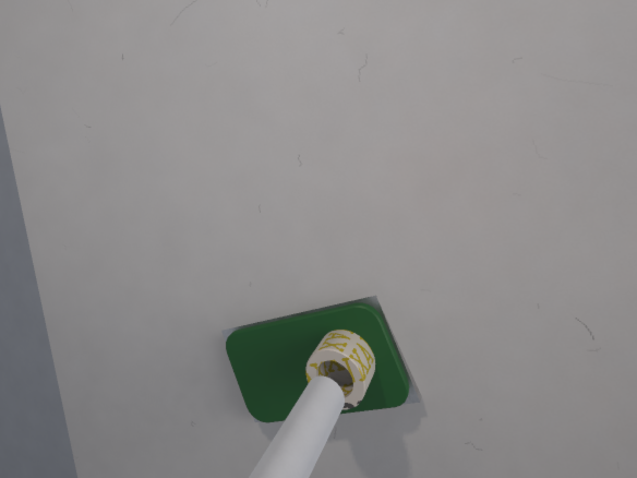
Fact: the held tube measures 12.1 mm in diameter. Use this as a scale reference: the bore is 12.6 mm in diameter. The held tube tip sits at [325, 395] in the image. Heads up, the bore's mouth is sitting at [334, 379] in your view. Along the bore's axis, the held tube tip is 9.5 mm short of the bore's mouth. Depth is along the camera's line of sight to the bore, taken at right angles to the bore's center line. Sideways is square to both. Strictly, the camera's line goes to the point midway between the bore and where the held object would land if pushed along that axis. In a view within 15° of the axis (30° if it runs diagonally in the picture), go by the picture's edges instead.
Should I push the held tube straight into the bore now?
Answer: Yes. It's lined up and straight, so guide it straight in.
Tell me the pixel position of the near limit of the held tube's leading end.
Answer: [333, 380]
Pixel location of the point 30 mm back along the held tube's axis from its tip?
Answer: [291, 455]
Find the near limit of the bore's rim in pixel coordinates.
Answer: [342, 365]
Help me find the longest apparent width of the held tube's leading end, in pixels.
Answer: 43 px
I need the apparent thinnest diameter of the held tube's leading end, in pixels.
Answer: 32 px
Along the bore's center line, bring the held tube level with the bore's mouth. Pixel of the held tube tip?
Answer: [334, 379]
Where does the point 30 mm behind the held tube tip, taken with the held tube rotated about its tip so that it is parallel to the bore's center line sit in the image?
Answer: [291, 455]
